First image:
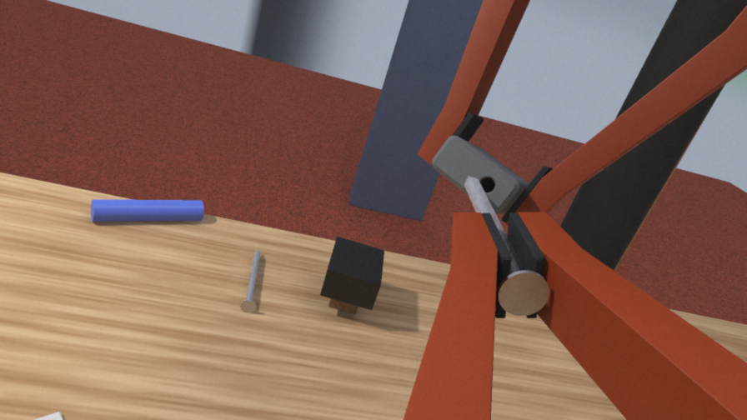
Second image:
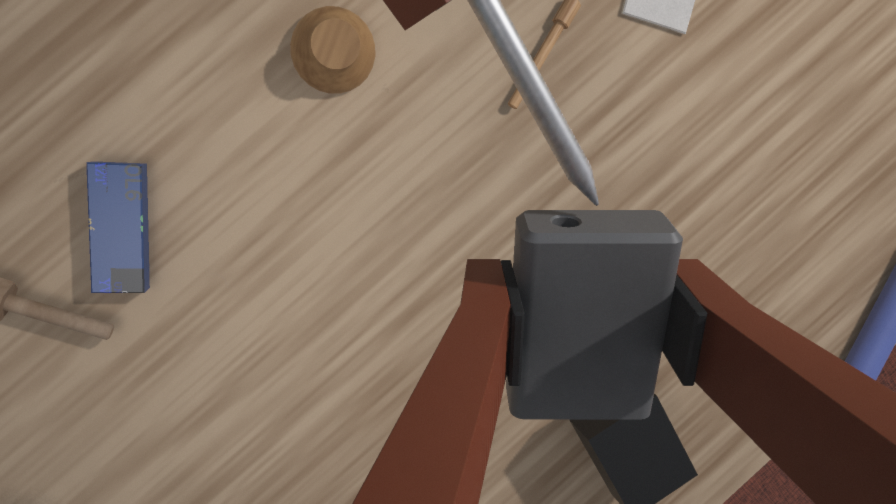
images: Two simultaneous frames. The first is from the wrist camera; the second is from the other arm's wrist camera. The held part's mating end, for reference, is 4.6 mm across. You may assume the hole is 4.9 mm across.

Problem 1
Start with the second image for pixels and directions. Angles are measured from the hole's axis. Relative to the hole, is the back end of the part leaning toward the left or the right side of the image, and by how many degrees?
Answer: Toward the left side, 32 degrees

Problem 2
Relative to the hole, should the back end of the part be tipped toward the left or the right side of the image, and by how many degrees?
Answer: Toward the right side, 32 degrees

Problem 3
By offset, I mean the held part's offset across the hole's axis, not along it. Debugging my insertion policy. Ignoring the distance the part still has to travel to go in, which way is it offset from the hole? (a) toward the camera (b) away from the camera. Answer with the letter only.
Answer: b

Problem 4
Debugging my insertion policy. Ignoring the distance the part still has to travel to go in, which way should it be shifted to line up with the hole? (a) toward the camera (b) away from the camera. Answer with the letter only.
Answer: a

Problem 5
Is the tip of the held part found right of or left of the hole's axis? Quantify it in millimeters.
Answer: right, 5.3 mm
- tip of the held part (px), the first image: (468, 176)
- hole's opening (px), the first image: (487, 185)
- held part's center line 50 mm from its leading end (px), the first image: (502, 249)
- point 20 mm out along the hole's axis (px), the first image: (473, 181)
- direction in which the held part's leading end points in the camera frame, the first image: [0.02, -0.40, 0.92]
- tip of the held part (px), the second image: (597, 204)
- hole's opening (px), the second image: (565, 220)
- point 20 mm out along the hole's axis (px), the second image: (576, 112)
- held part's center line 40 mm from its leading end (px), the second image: (486, 5)
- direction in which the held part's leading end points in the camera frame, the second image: [0.53, 0.80, 0.29]
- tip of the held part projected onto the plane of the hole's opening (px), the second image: (595, 218)
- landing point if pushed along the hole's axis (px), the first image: (470, 177)

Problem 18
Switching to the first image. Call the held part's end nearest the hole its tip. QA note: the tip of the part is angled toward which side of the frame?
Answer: Left
